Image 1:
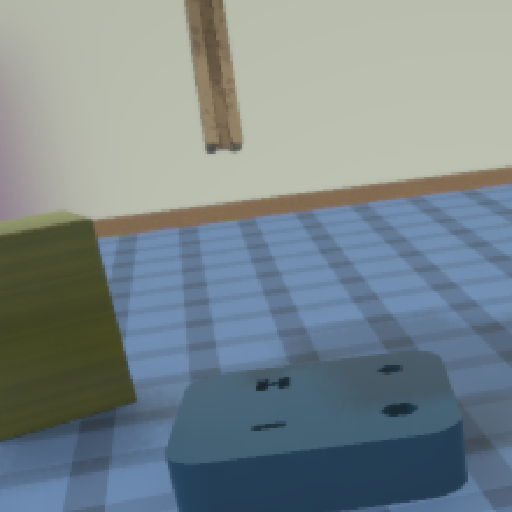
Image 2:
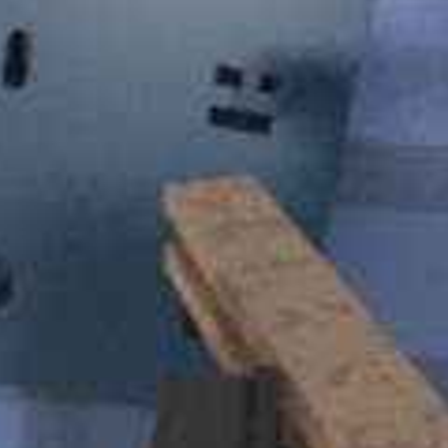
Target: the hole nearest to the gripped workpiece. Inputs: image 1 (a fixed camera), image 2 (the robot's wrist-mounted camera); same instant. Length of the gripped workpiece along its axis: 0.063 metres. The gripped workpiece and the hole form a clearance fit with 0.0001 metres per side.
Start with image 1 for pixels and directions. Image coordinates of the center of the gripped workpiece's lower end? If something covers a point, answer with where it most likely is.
(224,148)
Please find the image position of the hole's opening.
(273,384)
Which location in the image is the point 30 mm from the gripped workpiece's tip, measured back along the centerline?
(207,32)
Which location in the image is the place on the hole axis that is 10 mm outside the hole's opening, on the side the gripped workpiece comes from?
(267,352)
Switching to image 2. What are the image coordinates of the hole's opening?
(243,100)
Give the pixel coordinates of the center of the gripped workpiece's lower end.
(208,220)
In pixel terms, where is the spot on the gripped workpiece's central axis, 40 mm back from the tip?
(322,385)
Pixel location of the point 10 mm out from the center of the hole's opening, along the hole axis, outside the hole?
(239,114)
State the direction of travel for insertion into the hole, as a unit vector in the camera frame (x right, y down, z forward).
[0.00, -0.12, 0.99]
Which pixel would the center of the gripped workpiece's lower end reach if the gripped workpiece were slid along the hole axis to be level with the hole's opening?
(244,90)
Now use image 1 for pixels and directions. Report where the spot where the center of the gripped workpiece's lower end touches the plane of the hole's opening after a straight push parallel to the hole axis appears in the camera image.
(268,384)
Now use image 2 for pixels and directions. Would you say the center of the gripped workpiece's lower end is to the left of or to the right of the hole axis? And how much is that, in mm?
0 mm
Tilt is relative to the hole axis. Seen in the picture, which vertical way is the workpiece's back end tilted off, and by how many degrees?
Down, 4°
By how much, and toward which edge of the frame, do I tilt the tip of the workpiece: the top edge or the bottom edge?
4° toward the bottom edge
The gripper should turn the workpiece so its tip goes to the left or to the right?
So the tip goes to the right.
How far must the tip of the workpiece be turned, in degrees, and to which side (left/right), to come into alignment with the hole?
18 degrees, right
